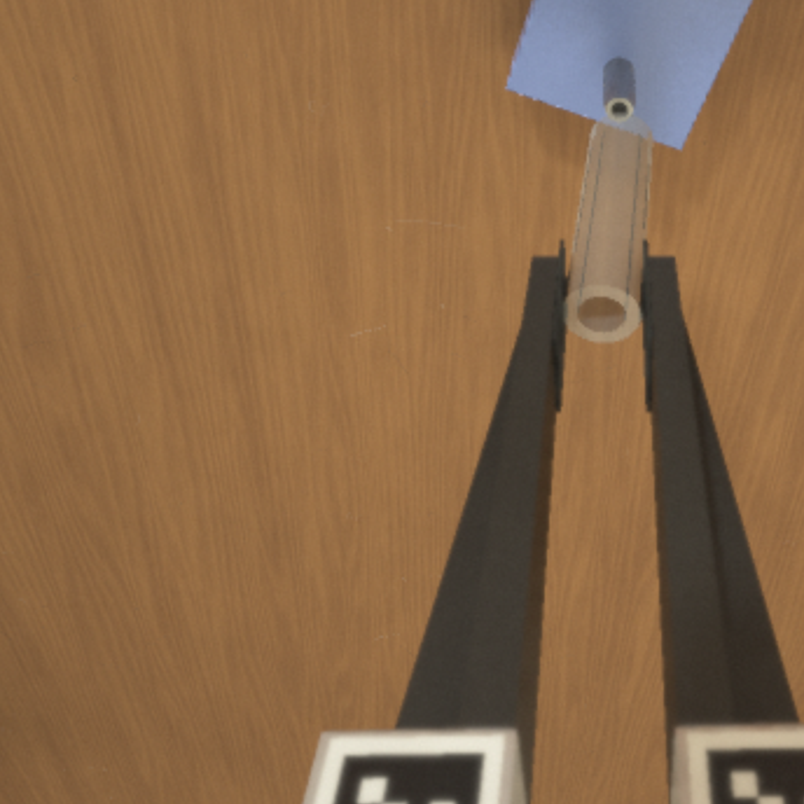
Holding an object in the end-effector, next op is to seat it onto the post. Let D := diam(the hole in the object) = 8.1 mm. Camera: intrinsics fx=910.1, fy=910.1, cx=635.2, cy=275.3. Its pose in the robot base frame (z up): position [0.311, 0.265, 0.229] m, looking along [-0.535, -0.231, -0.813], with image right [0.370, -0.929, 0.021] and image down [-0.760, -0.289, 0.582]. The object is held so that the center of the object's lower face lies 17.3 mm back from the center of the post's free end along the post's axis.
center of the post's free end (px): (619, 110)
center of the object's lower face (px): (621, 139)
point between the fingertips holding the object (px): (604, 276)
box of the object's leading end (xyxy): [590, 112, 653, 165]
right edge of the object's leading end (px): (653, 140)
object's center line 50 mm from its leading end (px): (602, 303)
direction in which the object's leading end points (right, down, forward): [0.05, -0.66, 0.75]
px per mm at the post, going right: 4.5
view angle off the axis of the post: 25°
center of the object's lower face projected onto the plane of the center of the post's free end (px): (621, 103)

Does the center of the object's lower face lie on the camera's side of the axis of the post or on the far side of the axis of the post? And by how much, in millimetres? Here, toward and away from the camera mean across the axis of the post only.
camera's side, 2 mm

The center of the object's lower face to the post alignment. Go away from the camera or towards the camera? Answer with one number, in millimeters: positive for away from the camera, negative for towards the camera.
+2

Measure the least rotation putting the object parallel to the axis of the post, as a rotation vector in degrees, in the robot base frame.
[2, 7, 0]

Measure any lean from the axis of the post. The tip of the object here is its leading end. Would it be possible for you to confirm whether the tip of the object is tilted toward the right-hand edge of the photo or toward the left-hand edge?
It is tilted toward the right-hand edge.

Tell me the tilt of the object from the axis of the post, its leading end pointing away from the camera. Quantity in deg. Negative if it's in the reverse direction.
-6

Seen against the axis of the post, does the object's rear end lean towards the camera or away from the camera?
away
